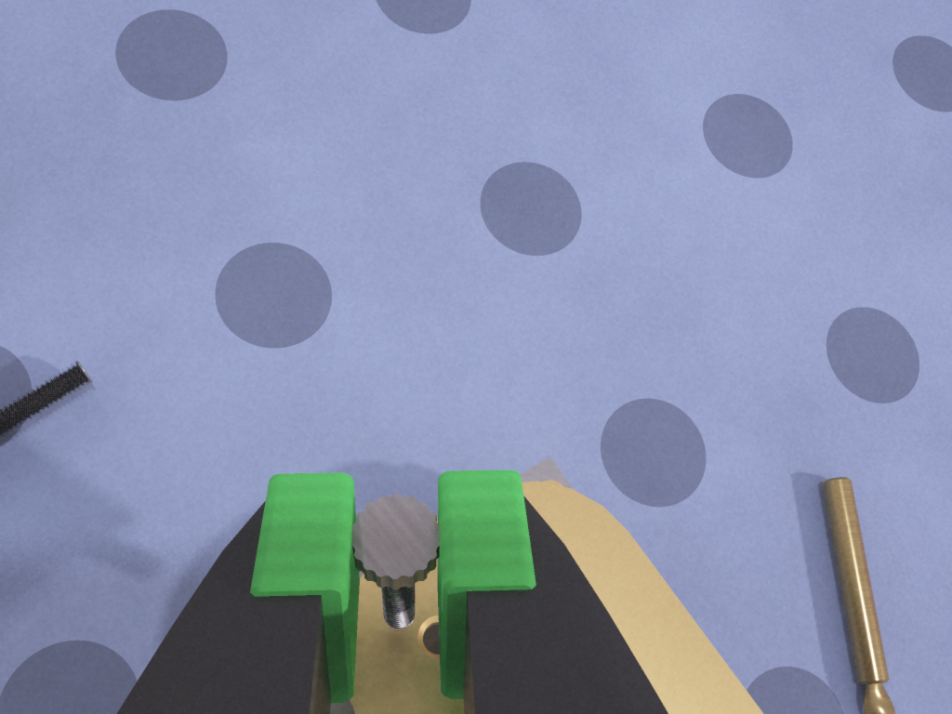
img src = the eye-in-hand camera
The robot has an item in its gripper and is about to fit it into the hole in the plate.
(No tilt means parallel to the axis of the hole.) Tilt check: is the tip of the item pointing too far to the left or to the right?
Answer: right

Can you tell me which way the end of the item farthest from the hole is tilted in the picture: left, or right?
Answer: Left

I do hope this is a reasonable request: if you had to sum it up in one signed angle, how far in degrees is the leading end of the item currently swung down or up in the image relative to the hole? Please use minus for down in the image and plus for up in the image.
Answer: -6°

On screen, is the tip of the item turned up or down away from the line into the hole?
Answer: down

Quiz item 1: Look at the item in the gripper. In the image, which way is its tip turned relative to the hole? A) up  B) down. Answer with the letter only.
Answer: B

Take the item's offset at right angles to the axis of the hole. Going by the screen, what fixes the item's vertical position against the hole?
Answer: Bring it lower

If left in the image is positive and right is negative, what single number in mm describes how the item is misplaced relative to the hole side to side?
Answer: +5 mm

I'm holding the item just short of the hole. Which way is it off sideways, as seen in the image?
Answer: Left.

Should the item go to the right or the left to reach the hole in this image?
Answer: The right
